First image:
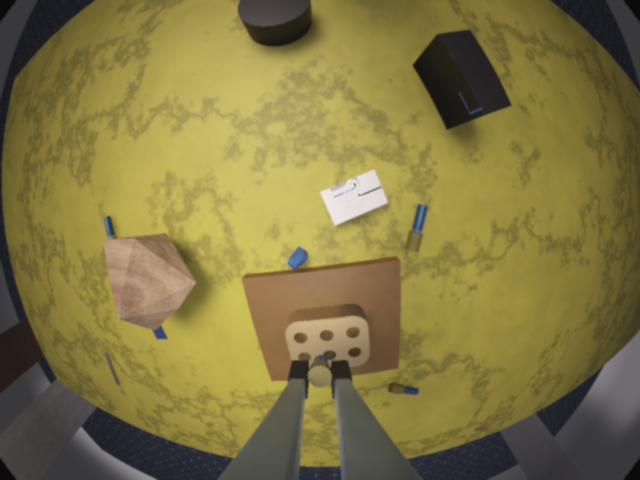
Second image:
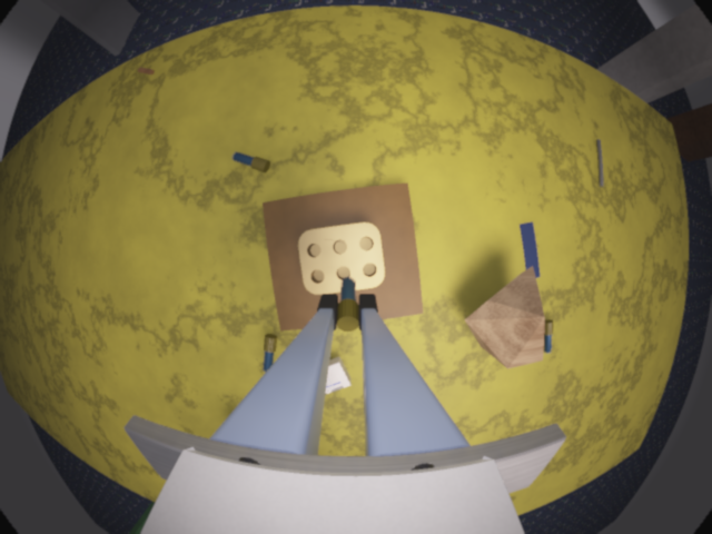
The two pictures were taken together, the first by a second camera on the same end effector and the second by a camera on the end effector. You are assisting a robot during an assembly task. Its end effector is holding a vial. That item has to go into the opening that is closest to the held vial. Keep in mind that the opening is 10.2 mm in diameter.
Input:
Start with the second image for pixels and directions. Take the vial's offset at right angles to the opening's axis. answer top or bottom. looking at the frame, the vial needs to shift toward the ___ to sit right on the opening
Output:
top

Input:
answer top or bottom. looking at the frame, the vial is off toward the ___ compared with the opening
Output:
bottom

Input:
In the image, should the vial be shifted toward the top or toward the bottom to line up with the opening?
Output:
Toward the top

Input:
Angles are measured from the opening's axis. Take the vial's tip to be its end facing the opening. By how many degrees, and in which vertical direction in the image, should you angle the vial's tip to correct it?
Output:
30° down

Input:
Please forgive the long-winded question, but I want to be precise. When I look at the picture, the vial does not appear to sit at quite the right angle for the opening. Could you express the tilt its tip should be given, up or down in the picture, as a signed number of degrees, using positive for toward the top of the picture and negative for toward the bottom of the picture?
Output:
-30°

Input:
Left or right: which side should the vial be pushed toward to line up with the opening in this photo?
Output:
left

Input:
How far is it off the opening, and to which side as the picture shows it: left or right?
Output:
4.1 mm to the right
